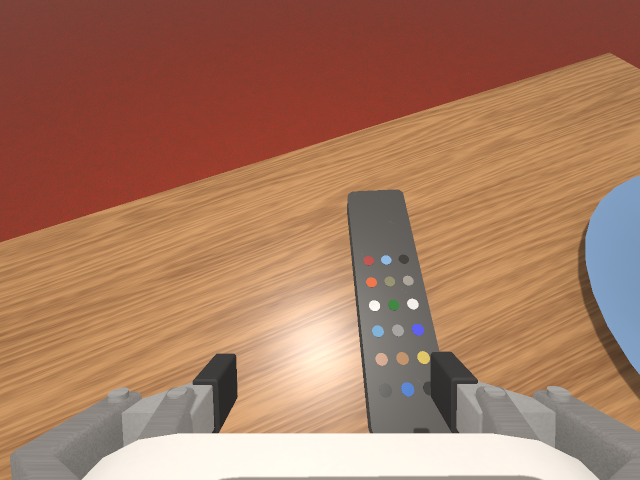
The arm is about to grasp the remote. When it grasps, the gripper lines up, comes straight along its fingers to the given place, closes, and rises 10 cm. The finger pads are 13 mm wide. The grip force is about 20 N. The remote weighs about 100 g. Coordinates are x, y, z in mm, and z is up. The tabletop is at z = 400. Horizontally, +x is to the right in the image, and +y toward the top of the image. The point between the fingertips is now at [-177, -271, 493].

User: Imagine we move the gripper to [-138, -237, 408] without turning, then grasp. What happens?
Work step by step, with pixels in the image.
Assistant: Open fingertips: [341, 335] and [446, 334]
Their height above the table: 8 mm
Way in: clear.
The fingers overlap it by 16 mm from their tips.
Width at the pads: 43 mm
Once gripped, the pads press on it head-on.
Weight: about 100 g
Center of mass: [388, 292]
The pads can hold that.
Answer: It's held firmly, and lifts cleanly.

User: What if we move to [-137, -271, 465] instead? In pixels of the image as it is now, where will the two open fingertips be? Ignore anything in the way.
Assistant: [349, 385] and [510, 384]

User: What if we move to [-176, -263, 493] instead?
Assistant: [242, 351] and [427, 349]

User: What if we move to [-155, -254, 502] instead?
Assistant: [300, 314] and [494, 312]
